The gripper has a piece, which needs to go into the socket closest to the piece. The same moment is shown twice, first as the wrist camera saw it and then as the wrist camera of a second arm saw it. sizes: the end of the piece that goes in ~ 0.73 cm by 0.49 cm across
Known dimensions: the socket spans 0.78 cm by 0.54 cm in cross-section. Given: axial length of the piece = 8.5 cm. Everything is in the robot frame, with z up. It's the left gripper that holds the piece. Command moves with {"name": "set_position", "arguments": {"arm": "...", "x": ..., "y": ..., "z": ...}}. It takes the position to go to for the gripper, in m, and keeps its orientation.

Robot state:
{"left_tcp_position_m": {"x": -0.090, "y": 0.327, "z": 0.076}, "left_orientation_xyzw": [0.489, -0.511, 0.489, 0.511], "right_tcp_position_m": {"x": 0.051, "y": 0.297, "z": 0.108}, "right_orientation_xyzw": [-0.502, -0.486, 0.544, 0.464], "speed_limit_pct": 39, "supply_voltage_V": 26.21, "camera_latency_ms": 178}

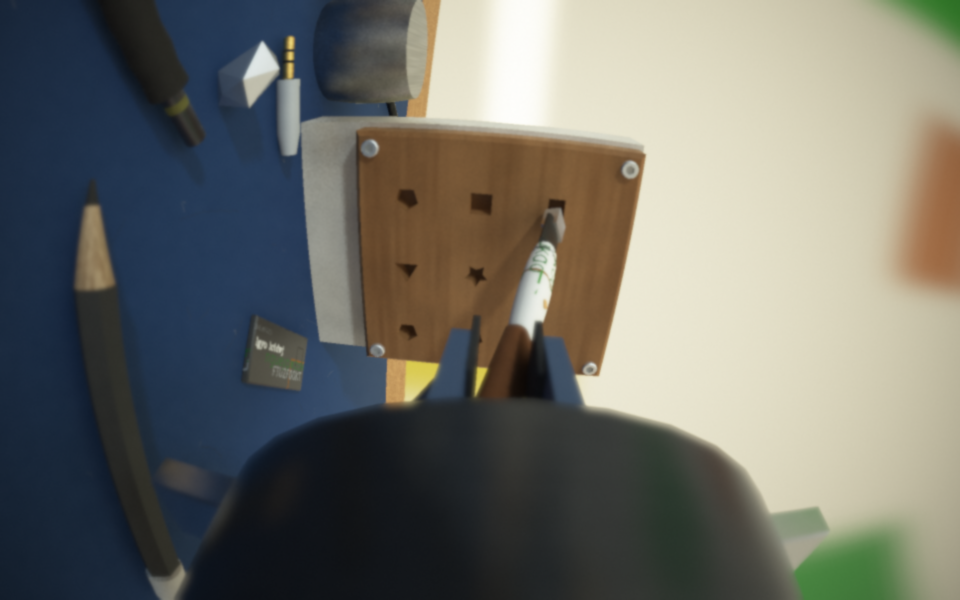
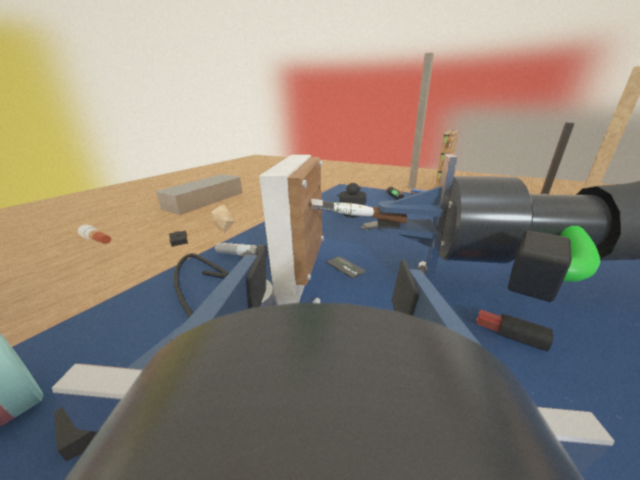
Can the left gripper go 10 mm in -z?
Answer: {"name": "set_position", "arguments": {"arm": "left", "x": -0.090, "y": 0.327, "z": 0.066}}
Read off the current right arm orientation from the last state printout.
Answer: [-0.502, -0.486, 0.544, 0.464]
